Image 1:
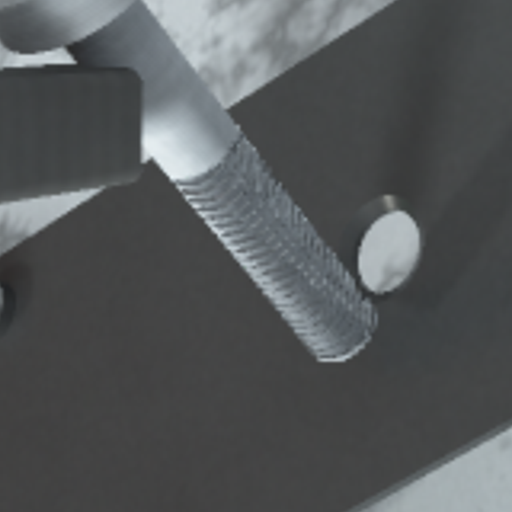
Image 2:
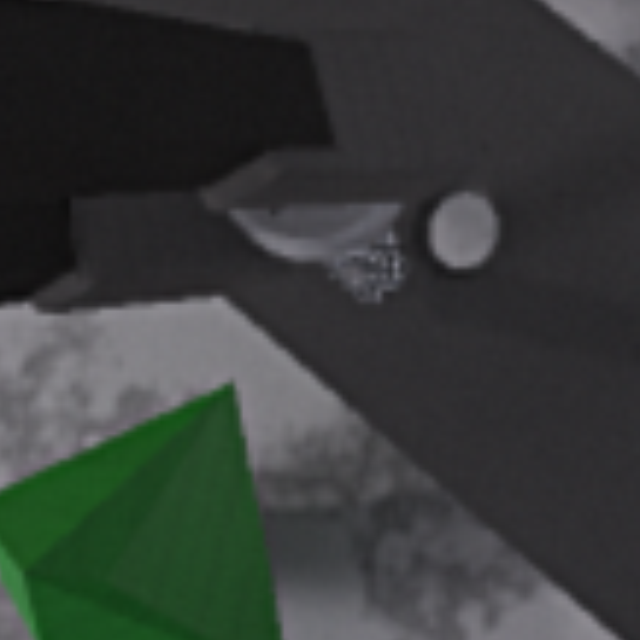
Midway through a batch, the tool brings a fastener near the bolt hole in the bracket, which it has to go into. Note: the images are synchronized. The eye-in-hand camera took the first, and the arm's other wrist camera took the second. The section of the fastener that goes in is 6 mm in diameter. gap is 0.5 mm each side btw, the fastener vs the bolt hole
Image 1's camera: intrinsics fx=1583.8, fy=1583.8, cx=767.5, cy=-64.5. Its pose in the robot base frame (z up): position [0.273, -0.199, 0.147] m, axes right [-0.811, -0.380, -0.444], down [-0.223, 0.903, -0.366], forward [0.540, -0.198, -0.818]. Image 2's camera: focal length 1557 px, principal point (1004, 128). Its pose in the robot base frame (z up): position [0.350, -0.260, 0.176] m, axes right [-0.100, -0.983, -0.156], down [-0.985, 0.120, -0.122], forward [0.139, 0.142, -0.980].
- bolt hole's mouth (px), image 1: (379, 248)
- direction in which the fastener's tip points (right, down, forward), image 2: [-0.28, 0.25, 0.93]
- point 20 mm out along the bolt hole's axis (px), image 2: (332, 215)

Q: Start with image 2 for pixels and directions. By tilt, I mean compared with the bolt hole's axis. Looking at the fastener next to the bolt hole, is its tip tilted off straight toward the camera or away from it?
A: Its tip is tilted off away from the camera.

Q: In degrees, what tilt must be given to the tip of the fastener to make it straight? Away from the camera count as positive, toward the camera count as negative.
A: -24.7°
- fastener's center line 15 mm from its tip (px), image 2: (355, 239)
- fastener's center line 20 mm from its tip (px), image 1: (219, 172)
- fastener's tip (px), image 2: (372, 268)
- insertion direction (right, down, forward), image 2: [0.16, 0.12, 0.98]
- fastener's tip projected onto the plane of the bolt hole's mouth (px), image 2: (390, 269)

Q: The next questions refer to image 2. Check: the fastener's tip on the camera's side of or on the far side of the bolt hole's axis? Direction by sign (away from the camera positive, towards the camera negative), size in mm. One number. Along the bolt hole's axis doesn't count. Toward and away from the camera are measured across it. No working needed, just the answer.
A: 6.2
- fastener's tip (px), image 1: (345, 333)
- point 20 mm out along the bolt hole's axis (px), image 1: (206, 193)
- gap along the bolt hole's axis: 3.0 mm
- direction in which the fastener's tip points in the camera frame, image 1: [0.30, 0.74, 0.60]
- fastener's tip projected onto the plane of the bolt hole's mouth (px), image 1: (369, 338)
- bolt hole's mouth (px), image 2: (457, 229)

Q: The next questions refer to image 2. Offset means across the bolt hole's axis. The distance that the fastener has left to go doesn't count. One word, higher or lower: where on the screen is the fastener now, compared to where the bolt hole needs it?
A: lower

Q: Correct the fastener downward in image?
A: No

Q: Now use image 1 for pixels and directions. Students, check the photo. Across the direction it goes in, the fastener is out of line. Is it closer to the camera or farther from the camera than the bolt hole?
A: Closer

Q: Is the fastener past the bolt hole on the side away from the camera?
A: No

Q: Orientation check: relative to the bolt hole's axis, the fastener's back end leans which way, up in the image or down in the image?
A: up

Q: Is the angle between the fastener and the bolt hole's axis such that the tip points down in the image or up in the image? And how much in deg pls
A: 26.4° down
